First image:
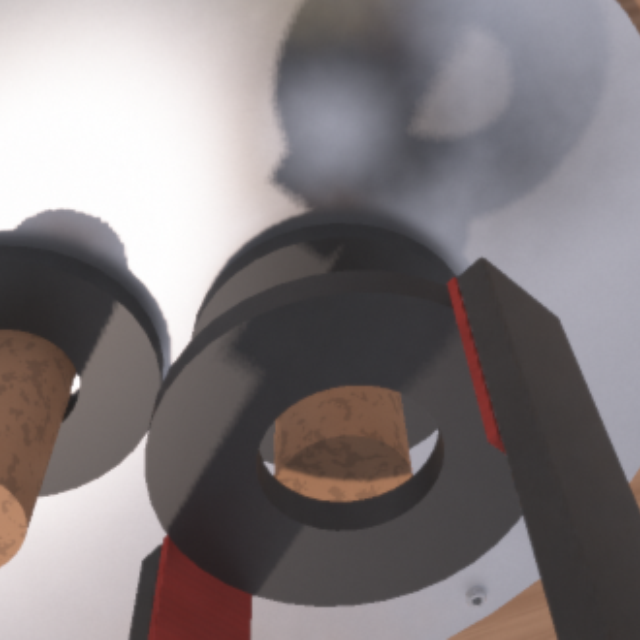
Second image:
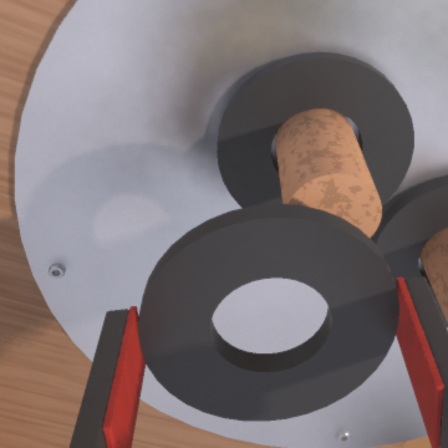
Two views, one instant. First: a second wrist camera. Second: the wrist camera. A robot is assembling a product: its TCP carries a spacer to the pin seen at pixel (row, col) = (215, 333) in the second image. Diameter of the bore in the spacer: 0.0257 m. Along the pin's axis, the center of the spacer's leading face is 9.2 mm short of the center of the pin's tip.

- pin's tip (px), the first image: (344, 490)
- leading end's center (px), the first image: (349, 432)
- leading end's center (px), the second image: (270, 309)
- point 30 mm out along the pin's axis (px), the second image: (363, 332)
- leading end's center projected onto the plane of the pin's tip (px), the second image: (267, 275)
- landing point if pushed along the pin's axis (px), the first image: (345, 380)

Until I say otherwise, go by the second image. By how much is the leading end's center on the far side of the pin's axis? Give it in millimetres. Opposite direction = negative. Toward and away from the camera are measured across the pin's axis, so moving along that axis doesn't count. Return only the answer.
14

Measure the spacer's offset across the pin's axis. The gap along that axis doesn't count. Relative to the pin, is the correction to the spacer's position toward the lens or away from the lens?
Toward the lens

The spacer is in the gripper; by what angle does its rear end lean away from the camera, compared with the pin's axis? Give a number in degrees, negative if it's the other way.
0
